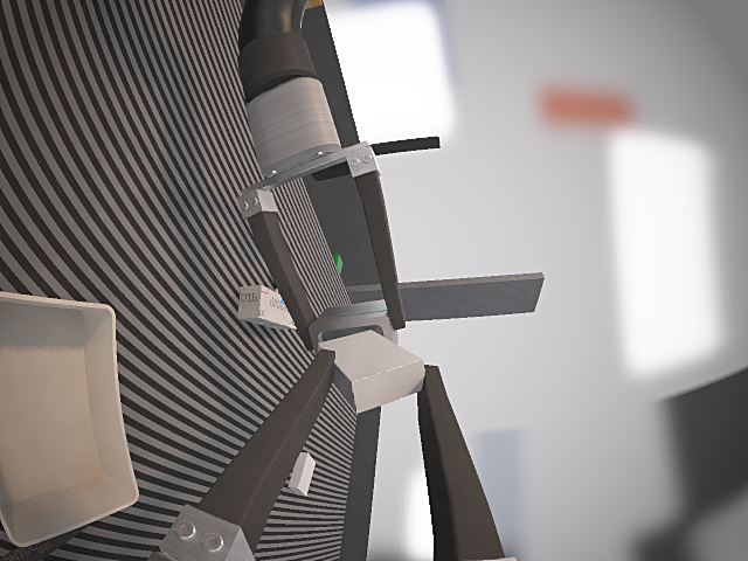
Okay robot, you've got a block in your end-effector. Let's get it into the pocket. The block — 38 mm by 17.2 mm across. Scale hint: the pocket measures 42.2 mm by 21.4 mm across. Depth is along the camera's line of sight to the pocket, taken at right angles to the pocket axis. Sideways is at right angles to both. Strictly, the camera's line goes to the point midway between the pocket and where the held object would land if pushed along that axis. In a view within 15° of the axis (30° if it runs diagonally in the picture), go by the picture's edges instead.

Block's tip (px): (347, 348)
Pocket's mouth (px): (351, 345)
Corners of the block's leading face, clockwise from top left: (317, 343), (371, 329), (375, 353), (322, 367)
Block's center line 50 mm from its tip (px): (379, 375)
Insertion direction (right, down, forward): [0.11, -0.20, 0.97]
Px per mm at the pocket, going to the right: 1.4
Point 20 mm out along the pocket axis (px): (346, 357)
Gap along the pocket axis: 11.3 mm
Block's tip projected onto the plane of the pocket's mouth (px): (350, 341)
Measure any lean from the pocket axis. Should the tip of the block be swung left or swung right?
It should be swung right.
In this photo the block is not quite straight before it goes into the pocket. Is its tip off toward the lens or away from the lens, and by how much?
Away from the lens, 19°
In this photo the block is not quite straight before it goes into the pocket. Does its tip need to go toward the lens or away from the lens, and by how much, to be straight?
Toward the lens, 19°
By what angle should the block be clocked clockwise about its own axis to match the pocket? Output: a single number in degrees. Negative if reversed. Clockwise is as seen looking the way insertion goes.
-3
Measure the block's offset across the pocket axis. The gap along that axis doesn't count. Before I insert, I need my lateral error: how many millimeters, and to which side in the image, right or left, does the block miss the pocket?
1.9 mm, left
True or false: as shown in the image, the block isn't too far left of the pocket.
False
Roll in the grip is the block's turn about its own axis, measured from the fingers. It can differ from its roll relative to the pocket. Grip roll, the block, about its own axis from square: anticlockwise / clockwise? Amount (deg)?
Anticlockwise, 17°
